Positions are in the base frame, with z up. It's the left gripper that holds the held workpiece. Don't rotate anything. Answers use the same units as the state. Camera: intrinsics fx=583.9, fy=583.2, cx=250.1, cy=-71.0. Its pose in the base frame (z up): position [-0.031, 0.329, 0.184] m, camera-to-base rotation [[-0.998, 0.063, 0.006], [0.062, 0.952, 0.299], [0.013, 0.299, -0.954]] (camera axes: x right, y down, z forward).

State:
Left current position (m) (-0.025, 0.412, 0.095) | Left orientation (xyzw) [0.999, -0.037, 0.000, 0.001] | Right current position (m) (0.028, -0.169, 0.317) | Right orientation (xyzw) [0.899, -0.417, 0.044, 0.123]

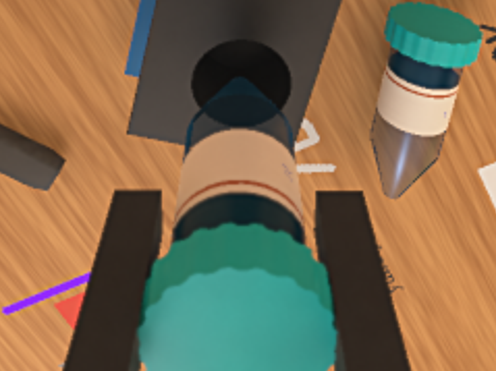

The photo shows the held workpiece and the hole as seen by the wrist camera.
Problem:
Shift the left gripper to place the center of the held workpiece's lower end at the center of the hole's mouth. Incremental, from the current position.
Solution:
(0.000, 0.000, -0.002)
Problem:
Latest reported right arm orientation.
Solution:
[0.899, -0.417, 0.044, 0.123]
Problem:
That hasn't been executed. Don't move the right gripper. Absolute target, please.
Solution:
(0.028, -0.169, 0.317)
